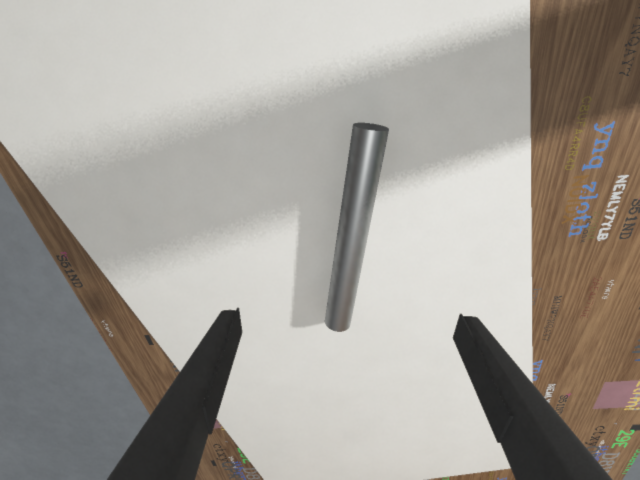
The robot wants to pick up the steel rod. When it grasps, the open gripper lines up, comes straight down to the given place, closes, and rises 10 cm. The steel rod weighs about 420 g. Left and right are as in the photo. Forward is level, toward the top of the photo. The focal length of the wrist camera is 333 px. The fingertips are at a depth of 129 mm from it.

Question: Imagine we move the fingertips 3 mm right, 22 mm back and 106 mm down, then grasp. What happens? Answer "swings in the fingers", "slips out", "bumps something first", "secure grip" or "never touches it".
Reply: secure grip

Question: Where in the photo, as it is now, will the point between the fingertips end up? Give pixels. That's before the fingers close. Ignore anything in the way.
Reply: (343, 237)

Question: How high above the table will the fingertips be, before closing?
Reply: 9 mm
